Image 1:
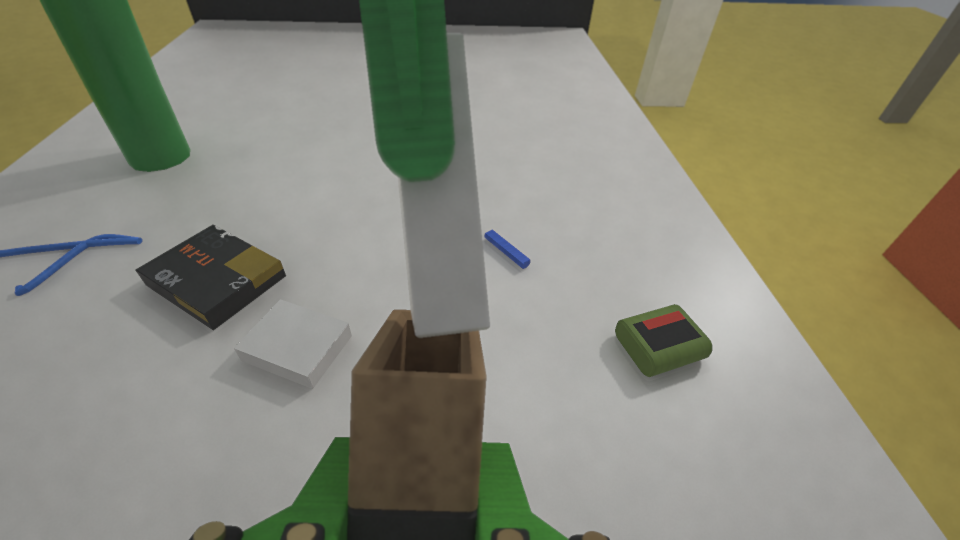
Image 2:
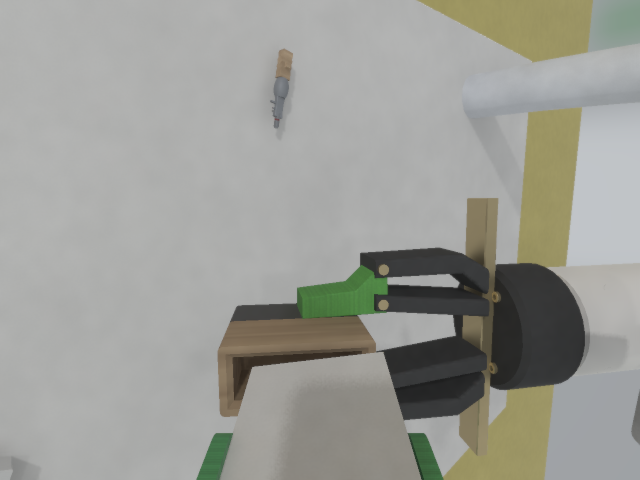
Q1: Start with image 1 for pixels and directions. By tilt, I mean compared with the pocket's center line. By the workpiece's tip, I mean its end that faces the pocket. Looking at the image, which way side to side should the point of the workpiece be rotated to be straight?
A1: Left
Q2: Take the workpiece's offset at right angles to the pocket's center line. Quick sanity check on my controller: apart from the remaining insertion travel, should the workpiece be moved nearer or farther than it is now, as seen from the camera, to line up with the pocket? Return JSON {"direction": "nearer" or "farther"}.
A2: {"direction": "farther"}
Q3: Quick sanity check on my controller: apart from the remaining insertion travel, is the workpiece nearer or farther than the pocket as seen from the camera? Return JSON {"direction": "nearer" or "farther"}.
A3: {"direction": "nearer"}
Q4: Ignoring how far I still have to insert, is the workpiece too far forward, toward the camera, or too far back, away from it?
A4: It's too far forward.
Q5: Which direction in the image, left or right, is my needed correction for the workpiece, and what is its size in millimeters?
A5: Left, 3 mm
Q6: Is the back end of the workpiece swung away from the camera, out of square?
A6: Yes
